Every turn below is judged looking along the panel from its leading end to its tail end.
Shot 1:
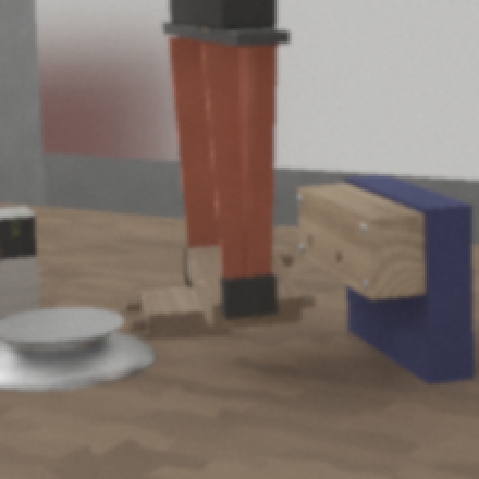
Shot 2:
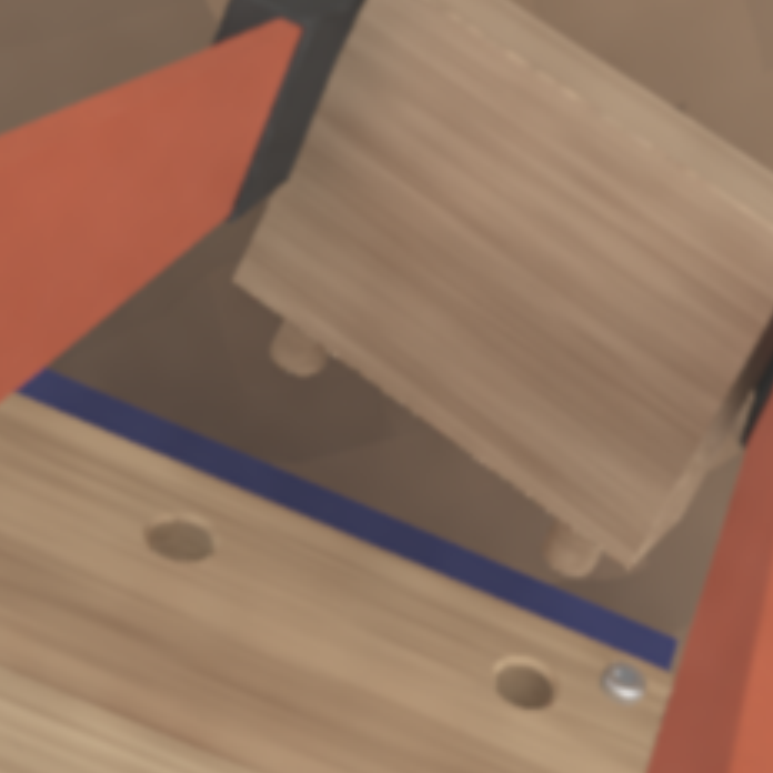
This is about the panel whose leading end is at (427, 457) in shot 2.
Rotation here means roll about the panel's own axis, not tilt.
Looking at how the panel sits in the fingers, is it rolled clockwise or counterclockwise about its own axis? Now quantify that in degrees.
counterclockwise, 15.6°
